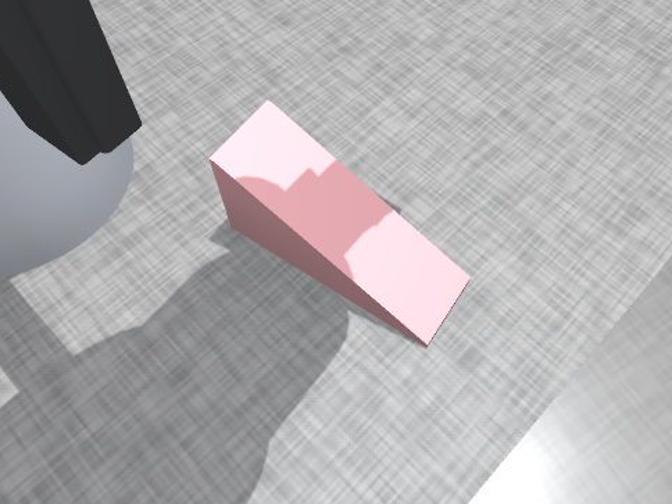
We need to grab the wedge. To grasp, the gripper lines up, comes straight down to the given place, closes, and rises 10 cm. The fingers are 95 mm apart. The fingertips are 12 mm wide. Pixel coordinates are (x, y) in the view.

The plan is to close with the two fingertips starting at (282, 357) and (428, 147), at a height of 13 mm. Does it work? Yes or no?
Yes
